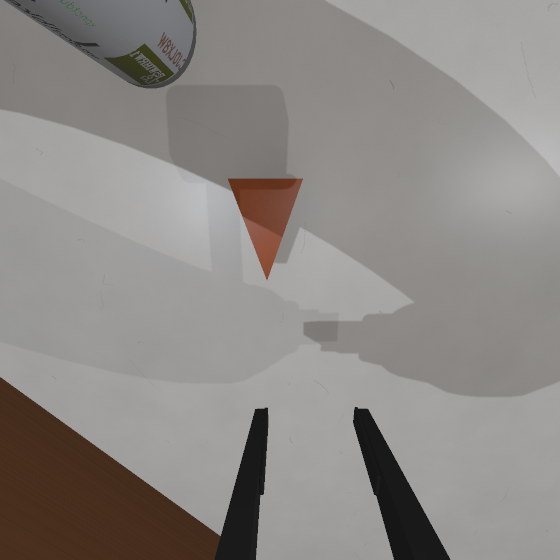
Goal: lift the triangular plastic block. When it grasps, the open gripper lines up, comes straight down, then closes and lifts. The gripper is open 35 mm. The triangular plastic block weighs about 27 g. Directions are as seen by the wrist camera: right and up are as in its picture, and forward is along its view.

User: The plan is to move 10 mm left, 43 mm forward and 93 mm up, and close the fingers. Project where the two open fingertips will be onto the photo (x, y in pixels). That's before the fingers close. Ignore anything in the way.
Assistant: (254, 215) and (315, 214)

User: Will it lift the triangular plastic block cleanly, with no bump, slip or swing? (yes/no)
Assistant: no

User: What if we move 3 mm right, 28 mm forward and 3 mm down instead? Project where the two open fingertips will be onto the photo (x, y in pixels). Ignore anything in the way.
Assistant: (276, 393) and (344, 392)

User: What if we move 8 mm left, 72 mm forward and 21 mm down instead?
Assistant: (260, 392) and (312, 392)

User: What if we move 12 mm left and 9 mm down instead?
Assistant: (239, 437) and (324, 437)

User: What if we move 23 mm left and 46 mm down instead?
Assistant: (213, 525) and (298, 526)
